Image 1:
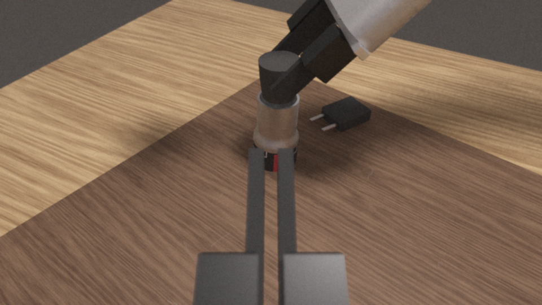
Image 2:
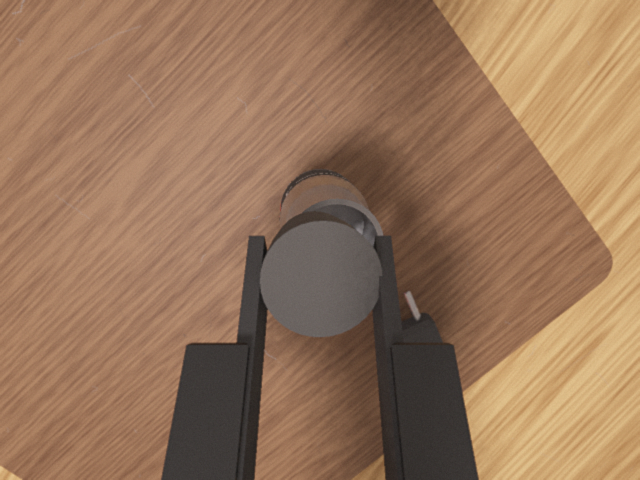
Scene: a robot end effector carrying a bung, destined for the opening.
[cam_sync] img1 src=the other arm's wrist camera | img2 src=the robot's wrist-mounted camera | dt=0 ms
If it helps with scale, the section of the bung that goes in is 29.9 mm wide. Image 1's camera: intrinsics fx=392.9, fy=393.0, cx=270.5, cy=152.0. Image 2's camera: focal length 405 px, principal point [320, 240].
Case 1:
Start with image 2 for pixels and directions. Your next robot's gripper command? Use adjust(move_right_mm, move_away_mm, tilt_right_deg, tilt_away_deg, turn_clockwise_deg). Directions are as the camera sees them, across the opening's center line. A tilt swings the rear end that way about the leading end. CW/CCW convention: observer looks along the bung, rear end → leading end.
adjust(7.4, 3.8, -1, 2, 0)
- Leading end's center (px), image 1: [279, 94]
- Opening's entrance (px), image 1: [278, 97]
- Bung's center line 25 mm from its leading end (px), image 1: [279, 66]
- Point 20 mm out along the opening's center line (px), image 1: [279, 75]
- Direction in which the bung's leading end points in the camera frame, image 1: [0.00, 0.75, 0.66]
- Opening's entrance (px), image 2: [335, 247]
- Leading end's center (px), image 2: [313, 250]
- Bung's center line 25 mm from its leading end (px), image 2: [320, 275]
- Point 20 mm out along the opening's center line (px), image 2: [343, 266]
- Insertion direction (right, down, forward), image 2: [-0.08, -0.27, 0.96]
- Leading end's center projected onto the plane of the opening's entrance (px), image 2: [312, 244]
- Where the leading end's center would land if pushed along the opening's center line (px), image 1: [278, 103]
